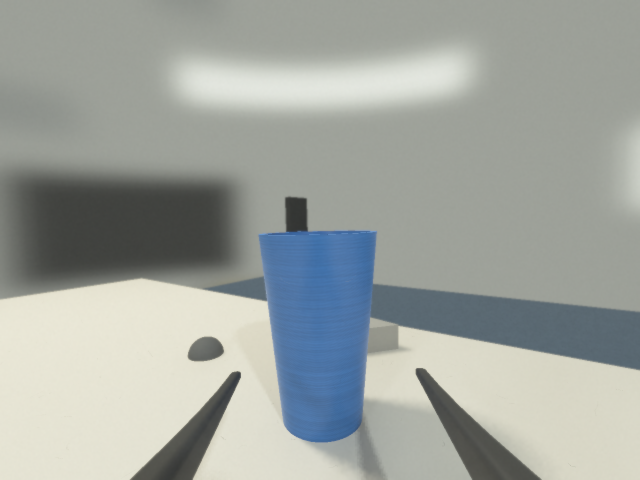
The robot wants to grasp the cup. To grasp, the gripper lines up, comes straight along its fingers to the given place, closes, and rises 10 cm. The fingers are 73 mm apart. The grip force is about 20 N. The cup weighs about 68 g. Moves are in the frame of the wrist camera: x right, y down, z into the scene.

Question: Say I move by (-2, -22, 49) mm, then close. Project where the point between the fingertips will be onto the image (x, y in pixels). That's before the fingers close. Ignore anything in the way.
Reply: (322, 299)

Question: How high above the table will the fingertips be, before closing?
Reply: 74 mm

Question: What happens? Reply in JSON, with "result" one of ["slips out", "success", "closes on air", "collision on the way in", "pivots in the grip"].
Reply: {"result": "success"}

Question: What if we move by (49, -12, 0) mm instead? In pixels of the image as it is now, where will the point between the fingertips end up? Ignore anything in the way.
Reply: (444, 345)
